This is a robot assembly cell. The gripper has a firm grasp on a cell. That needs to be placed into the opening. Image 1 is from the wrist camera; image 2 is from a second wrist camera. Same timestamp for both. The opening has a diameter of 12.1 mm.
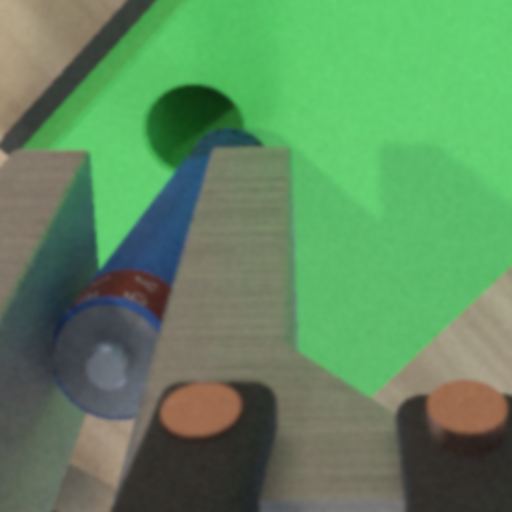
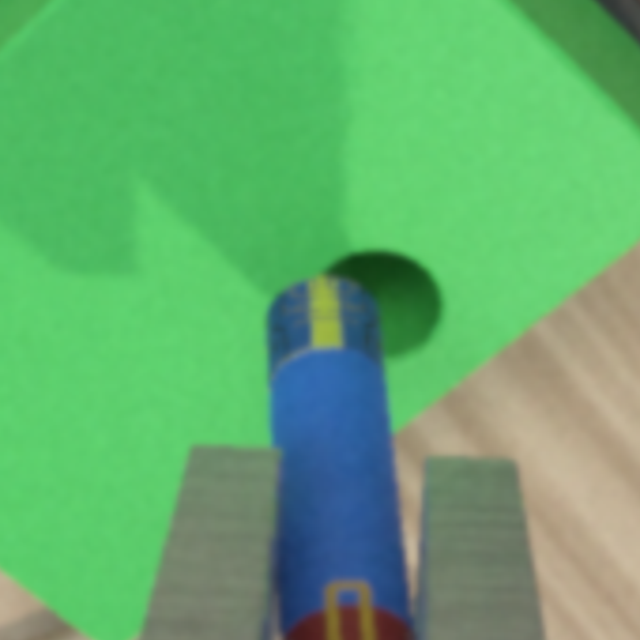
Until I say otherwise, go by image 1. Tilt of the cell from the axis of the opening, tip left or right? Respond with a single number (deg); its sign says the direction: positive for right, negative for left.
8
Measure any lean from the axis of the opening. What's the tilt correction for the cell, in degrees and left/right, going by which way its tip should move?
8° left
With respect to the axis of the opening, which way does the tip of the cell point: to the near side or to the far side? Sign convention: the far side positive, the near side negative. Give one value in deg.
7
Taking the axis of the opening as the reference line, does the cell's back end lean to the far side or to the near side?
near side
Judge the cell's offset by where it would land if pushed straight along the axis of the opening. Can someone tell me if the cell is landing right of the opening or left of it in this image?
It's landing right of it.
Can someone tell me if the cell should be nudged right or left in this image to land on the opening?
It should be nudged left.
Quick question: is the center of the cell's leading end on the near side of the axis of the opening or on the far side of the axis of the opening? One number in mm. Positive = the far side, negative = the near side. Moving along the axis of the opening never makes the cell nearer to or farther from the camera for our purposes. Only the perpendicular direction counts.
0.6
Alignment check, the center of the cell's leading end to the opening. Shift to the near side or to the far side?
near side
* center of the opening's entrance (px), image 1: x=194, y=131
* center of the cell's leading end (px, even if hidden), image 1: x=231, y=169
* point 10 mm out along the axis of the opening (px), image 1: x=182, y=172
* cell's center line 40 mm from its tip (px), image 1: x=126, y=336
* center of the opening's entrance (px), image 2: x=377, y=307
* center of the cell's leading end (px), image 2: x=322, y=317
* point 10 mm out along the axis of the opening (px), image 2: x=375, y=366
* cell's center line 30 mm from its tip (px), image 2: x=341, y=565
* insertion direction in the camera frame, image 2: [0.02, -0.48, 0.88]
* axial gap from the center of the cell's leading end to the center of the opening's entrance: 5.7 mm
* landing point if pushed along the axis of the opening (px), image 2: x=324, y=285
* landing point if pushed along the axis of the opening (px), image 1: x=237, y=146
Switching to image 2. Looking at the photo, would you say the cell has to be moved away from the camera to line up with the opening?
Yes
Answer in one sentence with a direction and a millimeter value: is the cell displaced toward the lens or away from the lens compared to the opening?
It is displaced 2.1 mm toward the lens.
